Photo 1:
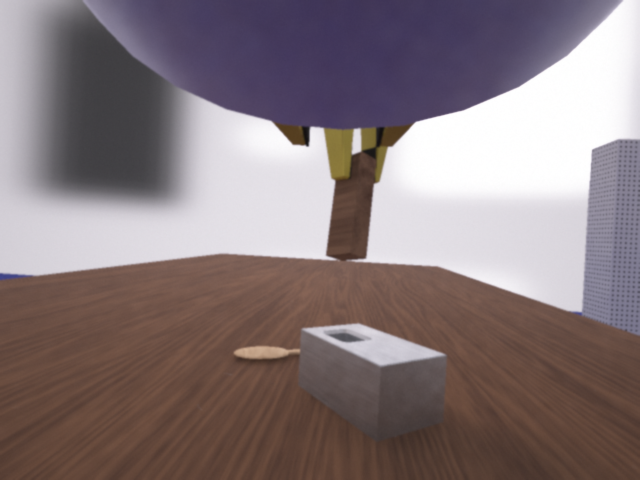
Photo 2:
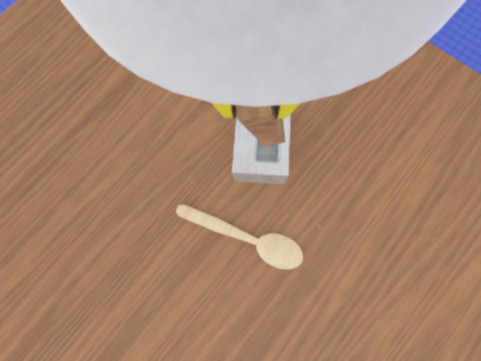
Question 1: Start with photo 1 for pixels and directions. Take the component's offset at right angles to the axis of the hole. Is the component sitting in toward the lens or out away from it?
out

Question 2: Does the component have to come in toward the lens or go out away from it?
in

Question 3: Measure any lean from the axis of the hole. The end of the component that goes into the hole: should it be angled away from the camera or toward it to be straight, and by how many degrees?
Away from the camera, 15°

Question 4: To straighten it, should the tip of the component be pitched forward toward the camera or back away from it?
The tip should be pitched back away from the camera.

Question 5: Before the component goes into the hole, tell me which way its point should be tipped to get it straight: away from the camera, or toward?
Away

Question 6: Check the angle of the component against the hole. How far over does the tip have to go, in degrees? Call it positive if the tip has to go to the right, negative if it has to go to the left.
+3°

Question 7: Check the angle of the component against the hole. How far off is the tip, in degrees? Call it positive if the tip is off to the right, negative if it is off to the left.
-3°

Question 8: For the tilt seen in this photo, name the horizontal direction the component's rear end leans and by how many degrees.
Right, 3°

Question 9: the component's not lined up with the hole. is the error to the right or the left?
to the left

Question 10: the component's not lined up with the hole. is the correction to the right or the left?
to the right
